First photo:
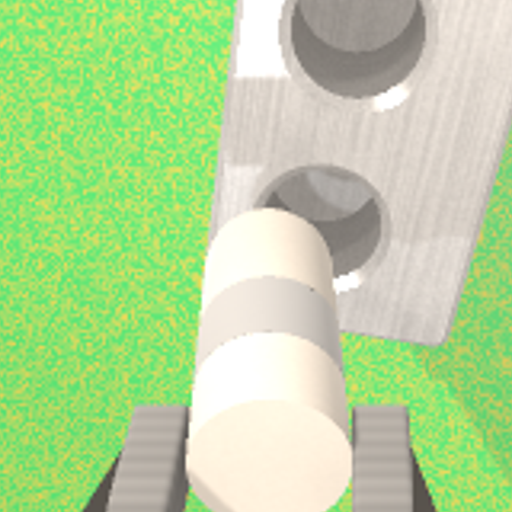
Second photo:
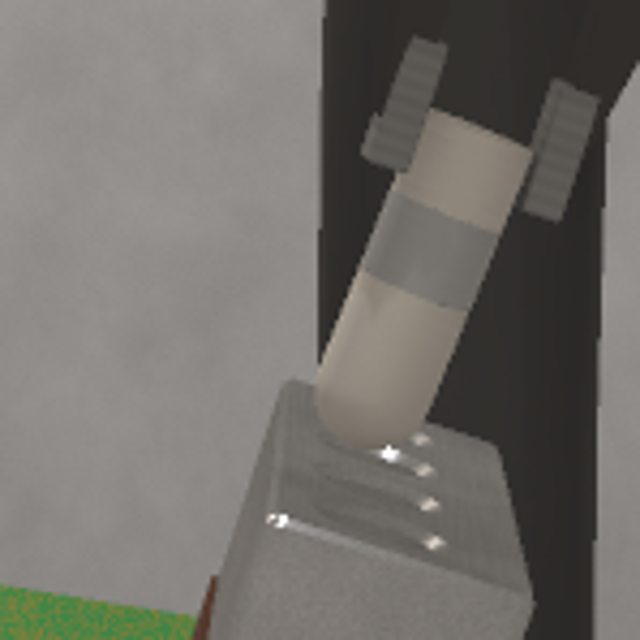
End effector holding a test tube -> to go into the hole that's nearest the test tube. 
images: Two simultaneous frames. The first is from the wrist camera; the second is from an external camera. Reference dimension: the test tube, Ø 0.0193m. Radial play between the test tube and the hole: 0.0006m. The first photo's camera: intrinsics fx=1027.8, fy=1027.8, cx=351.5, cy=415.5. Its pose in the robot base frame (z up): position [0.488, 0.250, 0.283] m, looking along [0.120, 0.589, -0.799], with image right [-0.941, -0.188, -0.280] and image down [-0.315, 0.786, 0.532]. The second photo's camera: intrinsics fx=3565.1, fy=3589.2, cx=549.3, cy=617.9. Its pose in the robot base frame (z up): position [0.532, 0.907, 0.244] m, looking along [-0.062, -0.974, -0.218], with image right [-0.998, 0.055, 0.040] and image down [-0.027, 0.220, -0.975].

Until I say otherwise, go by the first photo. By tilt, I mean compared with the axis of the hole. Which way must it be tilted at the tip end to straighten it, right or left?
right
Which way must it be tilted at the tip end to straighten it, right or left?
right
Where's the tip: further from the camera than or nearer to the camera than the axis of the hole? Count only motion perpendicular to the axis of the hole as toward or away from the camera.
nearer
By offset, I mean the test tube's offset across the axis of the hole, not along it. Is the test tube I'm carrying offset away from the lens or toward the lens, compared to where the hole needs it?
It's offset toward the lens.
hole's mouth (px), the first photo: (321, 231)
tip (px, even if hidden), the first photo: (269, 243)
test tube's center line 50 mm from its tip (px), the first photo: (269, 438)
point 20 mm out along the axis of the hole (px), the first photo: (317, 291)
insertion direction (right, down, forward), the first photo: [0.00, -0.60, 0.80]
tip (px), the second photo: (351, 444)
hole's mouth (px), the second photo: (379, 525)
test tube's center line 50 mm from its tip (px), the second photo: (466, 160)
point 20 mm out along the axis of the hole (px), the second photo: (417, 410)
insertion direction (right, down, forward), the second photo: [-0.32, 0.93, 0.19]
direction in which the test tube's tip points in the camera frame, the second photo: [-0.38, 0.91, 0.17]
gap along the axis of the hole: 11 mm
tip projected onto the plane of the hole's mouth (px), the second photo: (330, 507)
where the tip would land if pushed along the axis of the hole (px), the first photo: (273, 213)
